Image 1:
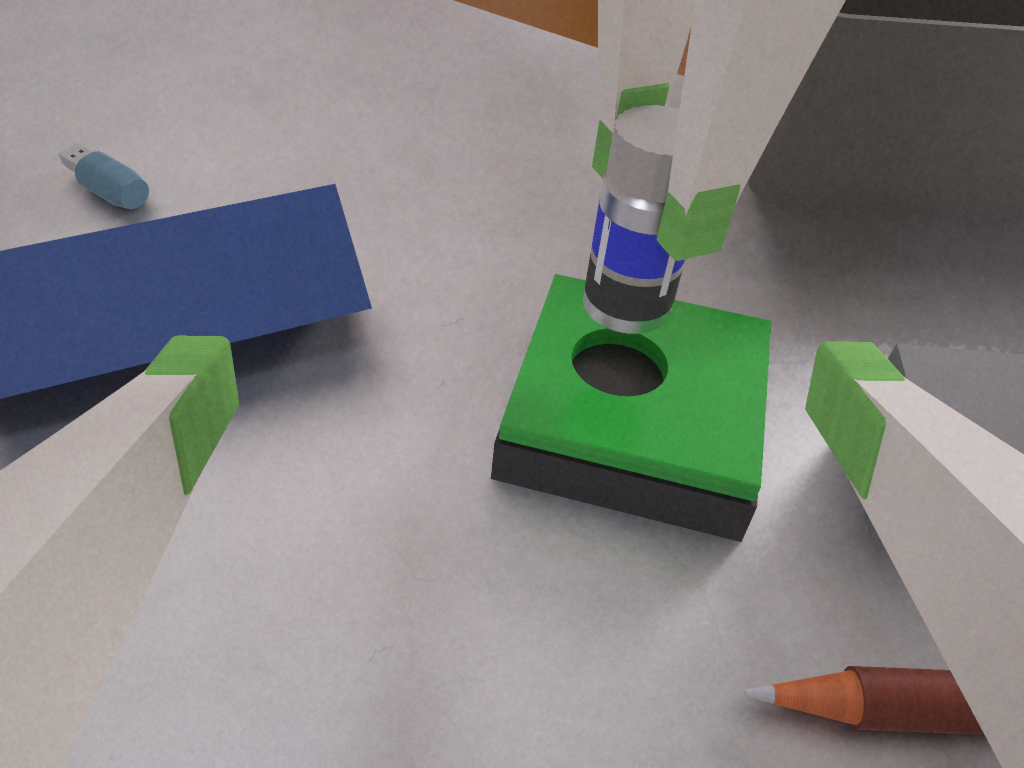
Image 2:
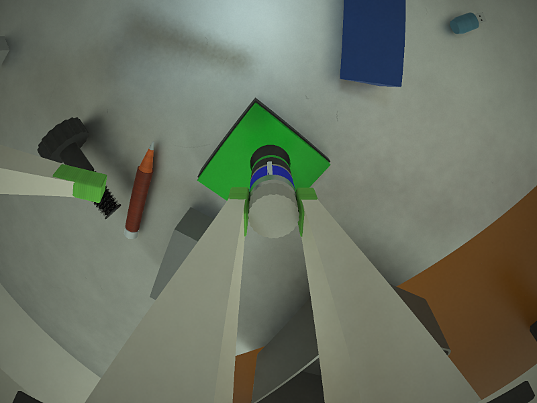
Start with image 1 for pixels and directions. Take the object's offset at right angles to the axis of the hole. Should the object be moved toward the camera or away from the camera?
away from the camera
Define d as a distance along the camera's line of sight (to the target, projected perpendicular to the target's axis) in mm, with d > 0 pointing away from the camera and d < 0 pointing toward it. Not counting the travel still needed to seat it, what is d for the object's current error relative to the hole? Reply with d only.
-1.0
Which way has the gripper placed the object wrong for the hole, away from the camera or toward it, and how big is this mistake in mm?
Toward the camera, 1.0 mm.
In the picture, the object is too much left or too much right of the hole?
Too much left
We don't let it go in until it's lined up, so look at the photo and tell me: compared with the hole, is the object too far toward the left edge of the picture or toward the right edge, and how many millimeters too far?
Toward the left edge, 1.5 mm
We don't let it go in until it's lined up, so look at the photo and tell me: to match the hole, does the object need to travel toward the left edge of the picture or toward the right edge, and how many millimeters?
Toward the right edge, 1.5 mm
